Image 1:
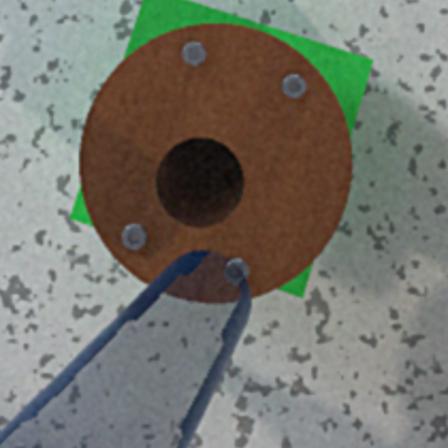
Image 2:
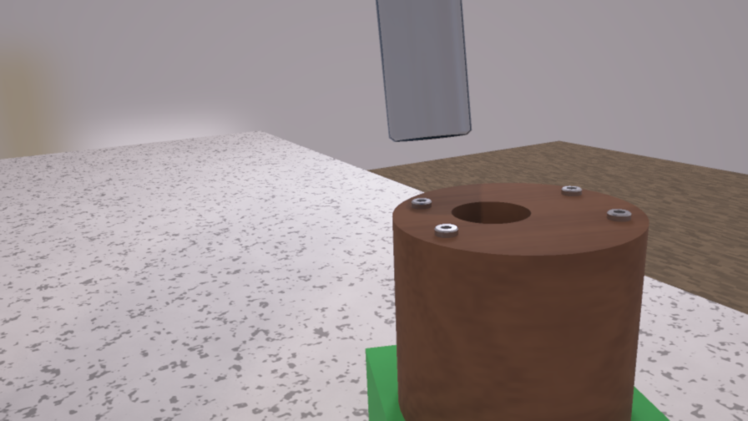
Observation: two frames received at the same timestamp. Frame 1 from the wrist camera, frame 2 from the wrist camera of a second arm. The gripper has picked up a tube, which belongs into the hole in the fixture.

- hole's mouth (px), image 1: [199, 182]
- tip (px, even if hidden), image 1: [204, 299]
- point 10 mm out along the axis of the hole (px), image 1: [197, 188]
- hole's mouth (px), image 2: [490, 212]
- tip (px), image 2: [430, 137]
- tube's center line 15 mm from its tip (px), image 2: [425, 78]
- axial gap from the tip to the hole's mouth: 24.4 mm
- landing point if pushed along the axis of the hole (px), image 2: [431, 227]
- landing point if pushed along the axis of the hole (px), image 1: [209, 270]
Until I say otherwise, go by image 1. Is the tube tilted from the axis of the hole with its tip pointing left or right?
right
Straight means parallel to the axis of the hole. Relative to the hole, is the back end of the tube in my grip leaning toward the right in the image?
No
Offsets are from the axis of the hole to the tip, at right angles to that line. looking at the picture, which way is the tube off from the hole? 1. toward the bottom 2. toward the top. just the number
1
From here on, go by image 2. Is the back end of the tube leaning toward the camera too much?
No
